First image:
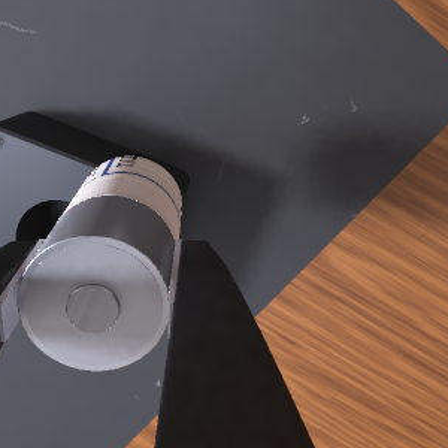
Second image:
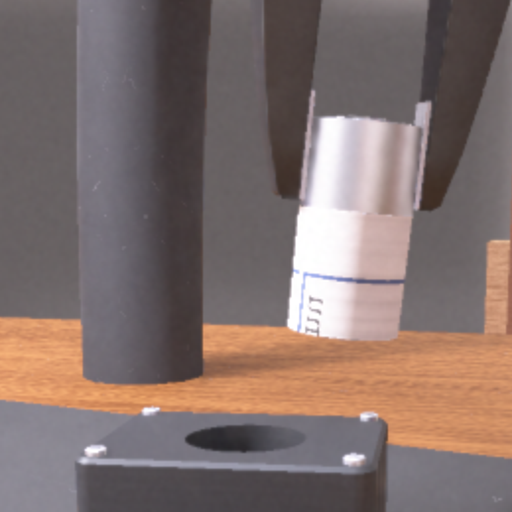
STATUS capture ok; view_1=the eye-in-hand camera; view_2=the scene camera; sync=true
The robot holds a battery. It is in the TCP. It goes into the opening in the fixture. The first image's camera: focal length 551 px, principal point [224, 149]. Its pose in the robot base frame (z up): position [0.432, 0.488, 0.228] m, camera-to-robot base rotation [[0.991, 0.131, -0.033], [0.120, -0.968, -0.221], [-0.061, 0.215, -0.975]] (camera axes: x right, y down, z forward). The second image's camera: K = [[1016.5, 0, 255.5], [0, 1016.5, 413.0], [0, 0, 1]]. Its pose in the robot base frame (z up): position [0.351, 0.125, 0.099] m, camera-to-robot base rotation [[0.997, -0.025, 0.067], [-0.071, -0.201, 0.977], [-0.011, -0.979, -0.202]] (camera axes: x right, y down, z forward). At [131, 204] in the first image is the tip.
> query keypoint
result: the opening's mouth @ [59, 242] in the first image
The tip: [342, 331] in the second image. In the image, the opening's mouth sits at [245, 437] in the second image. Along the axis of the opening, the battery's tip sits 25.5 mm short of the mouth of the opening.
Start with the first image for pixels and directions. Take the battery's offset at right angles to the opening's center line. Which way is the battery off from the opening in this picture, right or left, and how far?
Right, 34.5 mm
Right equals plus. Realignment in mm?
-34.5 mm
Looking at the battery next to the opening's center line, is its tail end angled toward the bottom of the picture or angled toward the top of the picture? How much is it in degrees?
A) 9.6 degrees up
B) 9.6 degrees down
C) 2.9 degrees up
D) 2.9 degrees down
D
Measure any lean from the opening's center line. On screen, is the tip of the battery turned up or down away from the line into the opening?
up
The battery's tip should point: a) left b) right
b
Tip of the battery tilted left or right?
Left
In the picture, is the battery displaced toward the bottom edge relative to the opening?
No
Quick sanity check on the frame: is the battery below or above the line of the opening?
Above
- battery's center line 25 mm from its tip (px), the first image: [119, 237]
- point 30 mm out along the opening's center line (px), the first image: [27, 277]
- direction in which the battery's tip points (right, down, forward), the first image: [-0.03, -0.26, 0.96]
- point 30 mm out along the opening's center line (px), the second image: [244, 330]
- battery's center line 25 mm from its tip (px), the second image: [351, 248]
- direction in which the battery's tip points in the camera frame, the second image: [-0.09, 0.97, 0.23]
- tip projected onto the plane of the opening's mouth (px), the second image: [342, 414]
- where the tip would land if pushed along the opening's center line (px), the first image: [146, 183]
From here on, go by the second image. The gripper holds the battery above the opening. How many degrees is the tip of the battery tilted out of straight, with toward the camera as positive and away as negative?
-1.6°
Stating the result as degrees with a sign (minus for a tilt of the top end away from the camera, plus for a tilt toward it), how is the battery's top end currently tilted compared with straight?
+1.6°
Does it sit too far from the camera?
Yes.
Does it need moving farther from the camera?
No.
